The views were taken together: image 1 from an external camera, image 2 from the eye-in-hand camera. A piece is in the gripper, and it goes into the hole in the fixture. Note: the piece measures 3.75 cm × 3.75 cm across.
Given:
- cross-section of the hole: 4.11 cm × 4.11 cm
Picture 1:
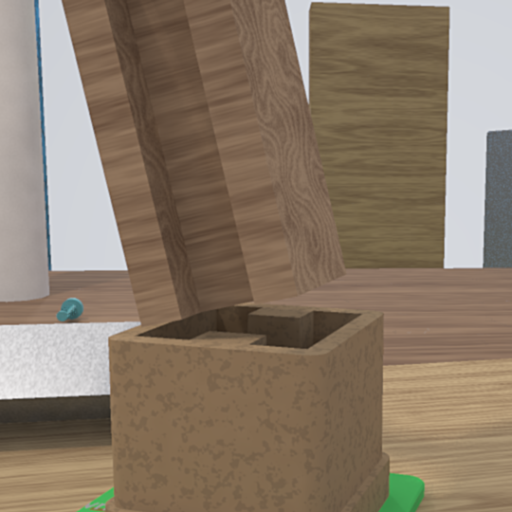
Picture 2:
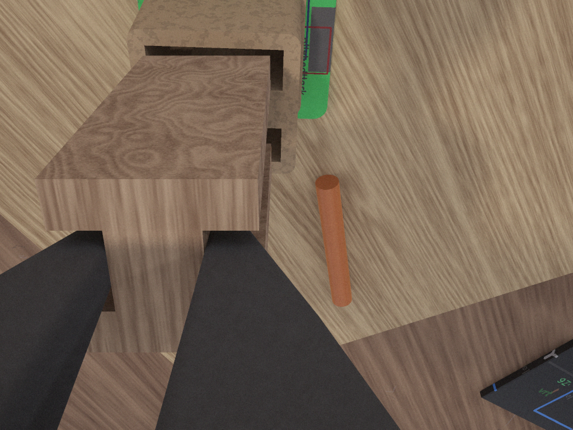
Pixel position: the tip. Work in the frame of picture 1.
(250, 299)
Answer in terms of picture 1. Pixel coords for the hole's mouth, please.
(256, 324)
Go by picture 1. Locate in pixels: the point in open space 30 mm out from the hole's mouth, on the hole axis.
(255, 198)
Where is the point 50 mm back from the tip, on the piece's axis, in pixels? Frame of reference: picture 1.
(201, 90)
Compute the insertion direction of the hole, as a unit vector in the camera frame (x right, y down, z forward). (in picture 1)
[-0.01, 0.99, 0.15]
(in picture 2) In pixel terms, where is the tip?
(210, 116)
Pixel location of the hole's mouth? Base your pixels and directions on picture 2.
(217, 107)
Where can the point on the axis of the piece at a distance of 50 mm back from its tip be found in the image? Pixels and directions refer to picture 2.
(186, 186)
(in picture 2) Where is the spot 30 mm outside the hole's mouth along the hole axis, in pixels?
(206, 165)
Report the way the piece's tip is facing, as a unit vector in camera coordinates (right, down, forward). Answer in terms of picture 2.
[0.00, -0.47, 0.88]
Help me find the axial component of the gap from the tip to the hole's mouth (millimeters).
6 mm
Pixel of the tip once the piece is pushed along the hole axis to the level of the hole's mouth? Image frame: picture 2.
(212, 105)
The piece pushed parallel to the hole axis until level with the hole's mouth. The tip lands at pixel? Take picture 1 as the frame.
(251, 325)
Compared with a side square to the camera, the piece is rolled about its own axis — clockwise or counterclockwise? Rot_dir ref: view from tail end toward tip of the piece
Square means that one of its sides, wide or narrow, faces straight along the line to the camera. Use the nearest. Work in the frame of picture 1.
Clockwise
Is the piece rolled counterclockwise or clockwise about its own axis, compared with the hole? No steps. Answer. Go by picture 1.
Counterclockwise
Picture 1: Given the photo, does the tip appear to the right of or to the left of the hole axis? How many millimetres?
Left, 1 mm
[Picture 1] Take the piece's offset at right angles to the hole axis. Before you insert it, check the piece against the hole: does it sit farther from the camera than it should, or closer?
Closer
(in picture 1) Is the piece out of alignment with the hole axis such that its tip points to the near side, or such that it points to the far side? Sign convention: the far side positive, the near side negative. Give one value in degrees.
-6
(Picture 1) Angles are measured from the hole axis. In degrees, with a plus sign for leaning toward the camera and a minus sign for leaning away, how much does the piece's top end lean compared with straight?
-6°
